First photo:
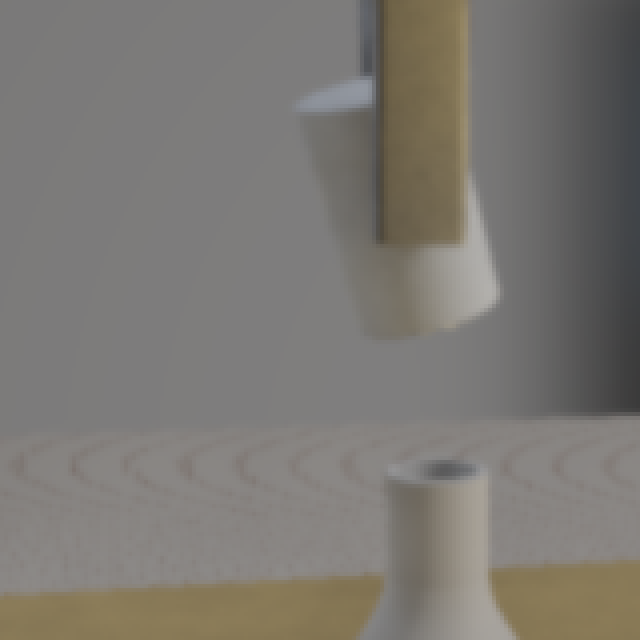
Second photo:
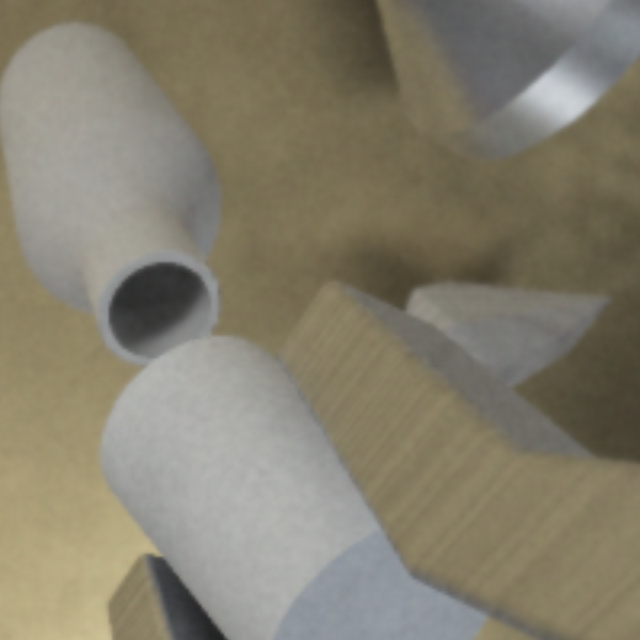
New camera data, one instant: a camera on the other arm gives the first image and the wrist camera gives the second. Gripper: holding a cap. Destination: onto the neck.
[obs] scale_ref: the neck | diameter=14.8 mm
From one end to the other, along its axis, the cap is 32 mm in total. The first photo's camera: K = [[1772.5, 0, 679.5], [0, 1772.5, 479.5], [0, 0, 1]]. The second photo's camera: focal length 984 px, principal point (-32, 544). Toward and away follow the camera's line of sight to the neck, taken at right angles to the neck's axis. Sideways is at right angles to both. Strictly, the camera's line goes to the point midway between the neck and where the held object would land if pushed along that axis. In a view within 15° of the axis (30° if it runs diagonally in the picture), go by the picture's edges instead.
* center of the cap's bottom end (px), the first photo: (427, 311)
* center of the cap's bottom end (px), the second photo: (193, 429)
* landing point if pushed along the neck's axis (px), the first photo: (427, 465)

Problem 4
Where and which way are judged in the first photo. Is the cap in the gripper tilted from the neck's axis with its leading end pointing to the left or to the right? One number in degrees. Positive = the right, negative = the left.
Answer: 14
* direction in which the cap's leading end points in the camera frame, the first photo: [0.18, 0.90, 0.41]
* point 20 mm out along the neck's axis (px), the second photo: (193, 391)
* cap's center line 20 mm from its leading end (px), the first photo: (392, 174)
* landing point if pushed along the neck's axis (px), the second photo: (155, 335)
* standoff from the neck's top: 22.5 mm
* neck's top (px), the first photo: (437, 469)

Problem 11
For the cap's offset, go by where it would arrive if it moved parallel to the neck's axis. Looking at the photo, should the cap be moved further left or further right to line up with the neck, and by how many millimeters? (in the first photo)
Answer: Further right, 1.4 mm

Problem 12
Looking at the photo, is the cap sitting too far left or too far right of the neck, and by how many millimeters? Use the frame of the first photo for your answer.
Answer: Too far left, 1.4 mm

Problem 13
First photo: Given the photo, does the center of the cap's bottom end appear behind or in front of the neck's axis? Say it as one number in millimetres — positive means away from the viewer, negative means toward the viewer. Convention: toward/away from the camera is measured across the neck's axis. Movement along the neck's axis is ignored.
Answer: 2.7

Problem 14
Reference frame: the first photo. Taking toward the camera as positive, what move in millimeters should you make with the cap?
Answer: 2.7 mm
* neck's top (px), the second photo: (159, 311)

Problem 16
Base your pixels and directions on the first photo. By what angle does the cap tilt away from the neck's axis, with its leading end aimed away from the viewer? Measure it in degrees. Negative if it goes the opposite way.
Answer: 8

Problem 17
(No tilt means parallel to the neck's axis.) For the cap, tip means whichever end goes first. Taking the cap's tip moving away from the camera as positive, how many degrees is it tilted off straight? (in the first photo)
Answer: 8°
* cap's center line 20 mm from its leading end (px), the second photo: (302, 539)

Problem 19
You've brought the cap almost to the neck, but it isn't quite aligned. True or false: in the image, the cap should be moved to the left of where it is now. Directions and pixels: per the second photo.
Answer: False
